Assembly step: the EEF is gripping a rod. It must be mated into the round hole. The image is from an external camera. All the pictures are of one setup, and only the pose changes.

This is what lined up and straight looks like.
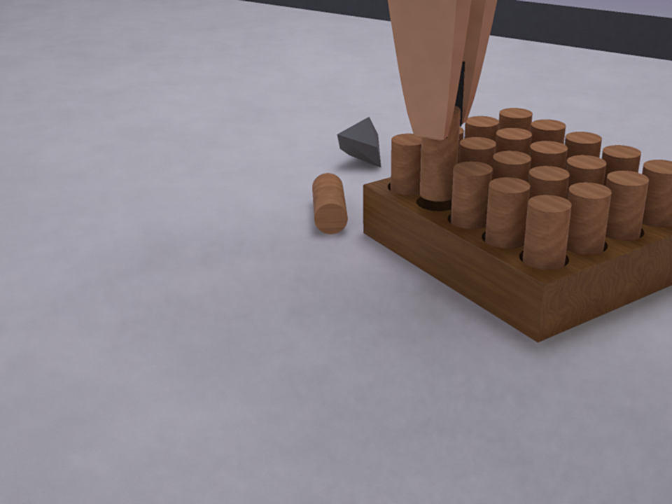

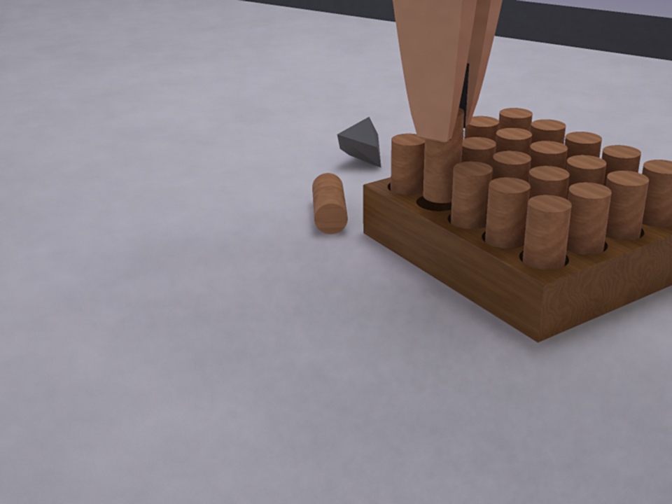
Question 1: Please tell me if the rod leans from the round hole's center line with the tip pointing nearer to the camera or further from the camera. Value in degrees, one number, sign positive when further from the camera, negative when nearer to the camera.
0
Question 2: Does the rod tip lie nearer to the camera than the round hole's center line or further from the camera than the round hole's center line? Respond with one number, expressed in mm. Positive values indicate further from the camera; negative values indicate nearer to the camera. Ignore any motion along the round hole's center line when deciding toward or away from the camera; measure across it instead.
-0.3
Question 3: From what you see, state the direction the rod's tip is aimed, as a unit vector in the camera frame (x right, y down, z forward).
[0.01, 0.89, 0.46]

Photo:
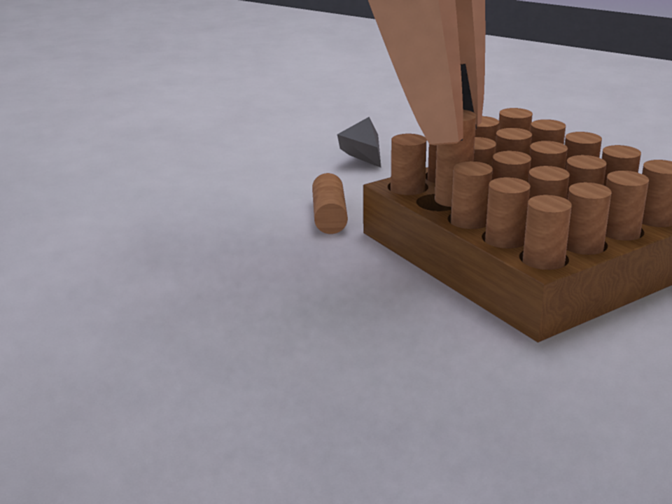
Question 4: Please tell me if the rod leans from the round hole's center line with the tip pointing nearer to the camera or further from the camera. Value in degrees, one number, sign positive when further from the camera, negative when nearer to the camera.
0
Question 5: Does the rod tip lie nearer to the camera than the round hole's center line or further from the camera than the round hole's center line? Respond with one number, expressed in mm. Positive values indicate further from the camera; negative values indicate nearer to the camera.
-1.2
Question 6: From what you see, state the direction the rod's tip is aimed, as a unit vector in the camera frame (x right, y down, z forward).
[0.01, 0.89, 0.46]

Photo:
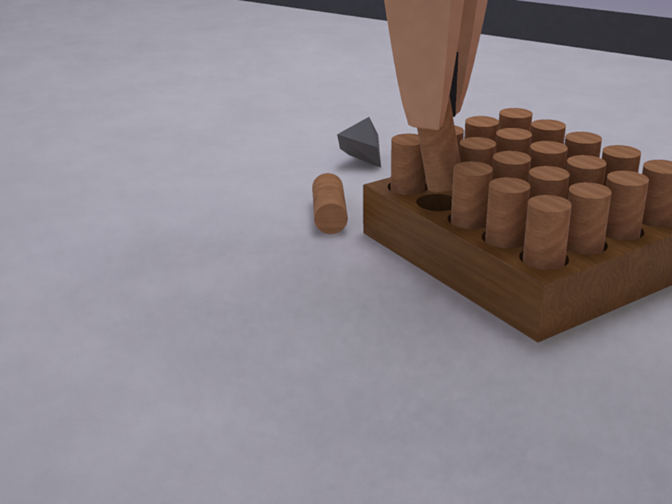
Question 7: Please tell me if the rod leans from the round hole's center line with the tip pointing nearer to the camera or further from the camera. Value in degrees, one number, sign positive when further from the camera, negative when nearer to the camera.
-6
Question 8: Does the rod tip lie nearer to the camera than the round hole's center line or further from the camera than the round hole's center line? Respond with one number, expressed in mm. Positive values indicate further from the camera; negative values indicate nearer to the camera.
1.4
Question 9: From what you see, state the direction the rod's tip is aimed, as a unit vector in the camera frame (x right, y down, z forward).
[0.20, 0.92, 0.33]

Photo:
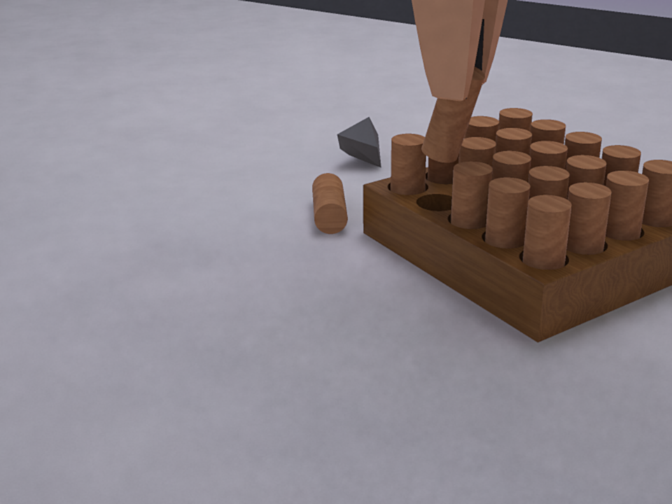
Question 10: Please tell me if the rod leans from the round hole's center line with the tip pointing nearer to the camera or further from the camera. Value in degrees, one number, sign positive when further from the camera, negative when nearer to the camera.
7
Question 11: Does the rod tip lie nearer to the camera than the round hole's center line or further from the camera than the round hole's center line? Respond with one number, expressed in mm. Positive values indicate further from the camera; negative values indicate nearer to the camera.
0.1
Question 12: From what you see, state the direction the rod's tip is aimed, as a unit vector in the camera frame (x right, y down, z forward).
[-0.22, 0.79, 0.57]
